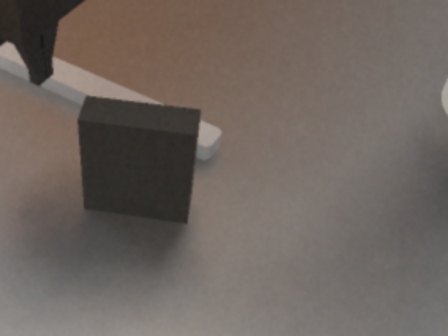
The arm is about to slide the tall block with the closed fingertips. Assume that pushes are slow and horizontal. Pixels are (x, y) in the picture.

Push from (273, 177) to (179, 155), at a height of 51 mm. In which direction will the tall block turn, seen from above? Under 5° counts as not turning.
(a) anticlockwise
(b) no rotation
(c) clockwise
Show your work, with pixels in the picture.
In the picture, it goes mostly left.
The center of mass is at (138, 162). Projected to the push's height, it's at (139, 146).
The push's line passes through the center of mass.
Pushing left, through the center of mass, slides it with almost no turn.
Answer: b
